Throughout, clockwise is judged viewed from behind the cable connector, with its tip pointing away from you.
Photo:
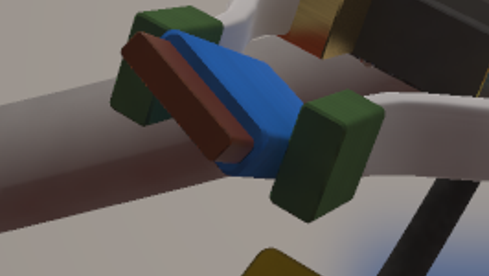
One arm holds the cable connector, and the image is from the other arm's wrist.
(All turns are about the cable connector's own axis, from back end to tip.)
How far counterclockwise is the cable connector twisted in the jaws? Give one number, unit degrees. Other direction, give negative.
+19
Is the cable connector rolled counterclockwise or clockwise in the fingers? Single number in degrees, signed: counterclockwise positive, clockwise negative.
+19
